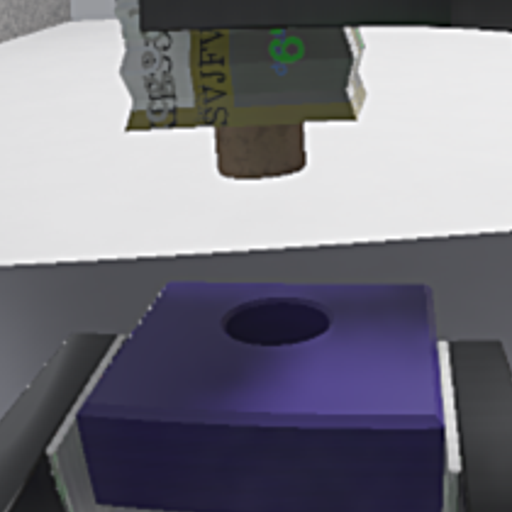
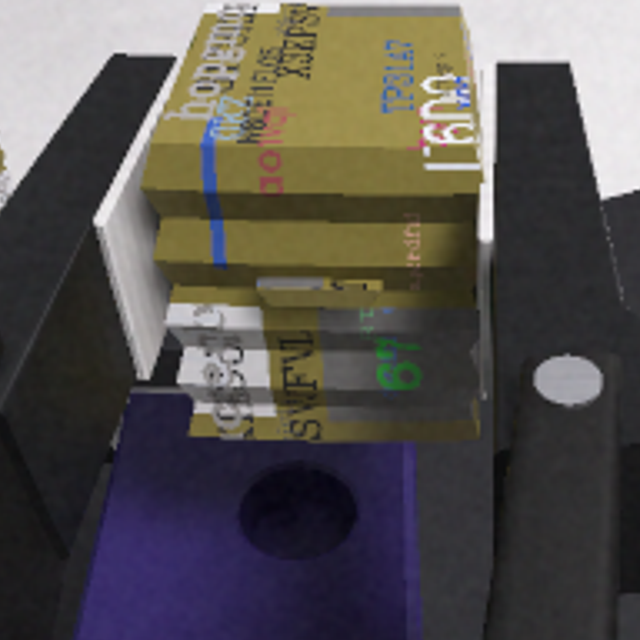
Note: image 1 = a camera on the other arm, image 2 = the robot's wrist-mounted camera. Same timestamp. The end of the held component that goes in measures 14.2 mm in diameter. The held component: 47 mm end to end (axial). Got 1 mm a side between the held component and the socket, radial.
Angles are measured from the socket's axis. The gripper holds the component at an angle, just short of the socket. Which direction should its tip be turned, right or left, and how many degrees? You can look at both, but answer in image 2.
Right, 2.4 degrees
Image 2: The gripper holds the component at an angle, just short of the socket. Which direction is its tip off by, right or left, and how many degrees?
Left, 2.4 degrees
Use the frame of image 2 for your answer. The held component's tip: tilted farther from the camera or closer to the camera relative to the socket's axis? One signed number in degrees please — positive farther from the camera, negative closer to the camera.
-1.6
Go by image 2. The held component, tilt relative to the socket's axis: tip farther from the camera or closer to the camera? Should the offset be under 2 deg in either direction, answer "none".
none
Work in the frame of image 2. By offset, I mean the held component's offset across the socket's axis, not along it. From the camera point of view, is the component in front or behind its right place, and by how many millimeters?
Behind, 1 mm
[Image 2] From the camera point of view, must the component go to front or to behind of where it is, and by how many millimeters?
To front, 1 mm
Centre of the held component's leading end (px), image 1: (262, 170)
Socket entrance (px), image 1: (277, 319)
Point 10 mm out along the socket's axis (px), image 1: (273, 258)
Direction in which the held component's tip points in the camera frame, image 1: [0.03, 0.97, 0.24]
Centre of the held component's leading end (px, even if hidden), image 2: (343, 394)
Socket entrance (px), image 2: (296, 509)
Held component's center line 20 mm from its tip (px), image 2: (334, 273)
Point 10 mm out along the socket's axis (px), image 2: (286, 465)
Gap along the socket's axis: 21 mm
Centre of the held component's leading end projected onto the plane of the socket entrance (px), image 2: (358, 494)
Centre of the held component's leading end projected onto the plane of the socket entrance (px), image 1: (269, 297)
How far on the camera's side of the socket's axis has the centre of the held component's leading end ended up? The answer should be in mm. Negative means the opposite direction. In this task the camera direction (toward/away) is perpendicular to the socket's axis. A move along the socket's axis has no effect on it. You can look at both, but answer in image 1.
-9
